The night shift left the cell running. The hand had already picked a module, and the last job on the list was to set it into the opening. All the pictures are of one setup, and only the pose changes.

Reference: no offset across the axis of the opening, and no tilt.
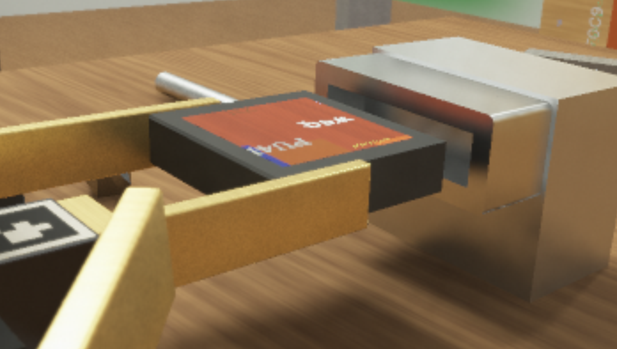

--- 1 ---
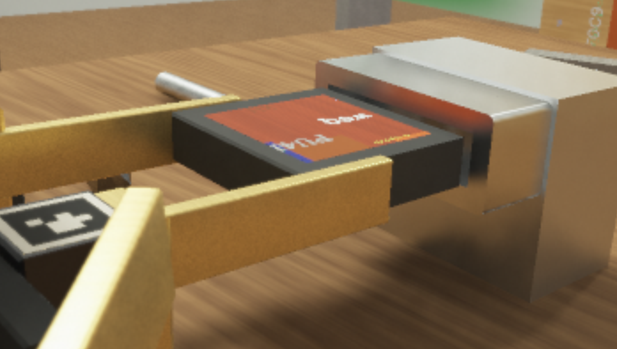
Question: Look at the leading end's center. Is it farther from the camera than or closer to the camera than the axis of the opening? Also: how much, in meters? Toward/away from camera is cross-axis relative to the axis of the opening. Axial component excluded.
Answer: 0.0002 m closer
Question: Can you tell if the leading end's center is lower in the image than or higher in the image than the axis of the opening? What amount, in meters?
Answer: 0.0000 m
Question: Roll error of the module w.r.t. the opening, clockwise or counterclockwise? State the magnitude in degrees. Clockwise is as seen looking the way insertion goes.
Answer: 0 deg
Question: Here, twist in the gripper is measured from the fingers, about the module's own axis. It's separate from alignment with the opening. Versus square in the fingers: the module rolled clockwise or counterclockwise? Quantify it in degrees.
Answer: 0 deg
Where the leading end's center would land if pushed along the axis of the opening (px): [393, 131]
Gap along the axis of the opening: 0.0017 m

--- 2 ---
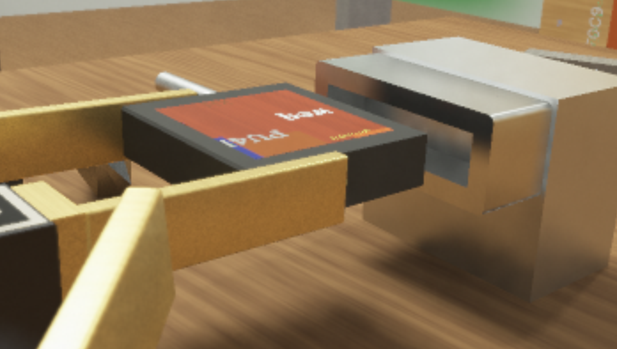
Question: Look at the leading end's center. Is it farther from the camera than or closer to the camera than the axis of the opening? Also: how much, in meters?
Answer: 0.0013 m closer
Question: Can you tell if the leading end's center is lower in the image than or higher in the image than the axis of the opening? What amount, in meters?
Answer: 0.0026 m higher
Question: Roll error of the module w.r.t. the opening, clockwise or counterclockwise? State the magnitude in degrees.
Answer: 0 deg
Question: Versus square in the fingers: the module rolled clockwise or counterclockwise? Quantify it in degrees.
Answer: 0 deg
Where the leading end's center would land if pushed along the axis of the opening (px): [393, 121]
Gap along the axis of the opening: 0.0138 m

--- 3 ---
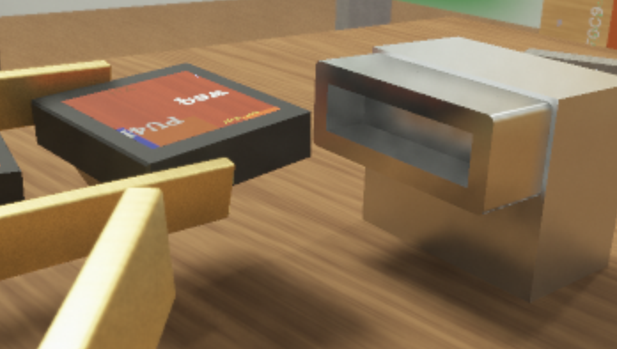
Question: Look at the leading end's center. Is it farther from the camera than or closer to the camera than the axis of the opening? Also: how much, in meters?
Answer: 0.0314 m farther
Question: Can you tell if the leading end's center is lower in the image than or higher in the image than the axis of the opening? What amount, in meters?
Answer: 0.0131 m higher
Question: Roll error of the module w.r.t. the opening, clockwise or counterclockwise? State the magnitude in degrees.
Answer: 2 deg clockwise
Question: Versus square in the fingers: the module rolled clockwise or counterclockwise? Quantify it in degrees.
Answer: 8 deg counterclockwise
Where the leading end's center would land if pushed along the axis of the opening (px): [307, 96]
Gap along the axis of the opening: 0.0197 m
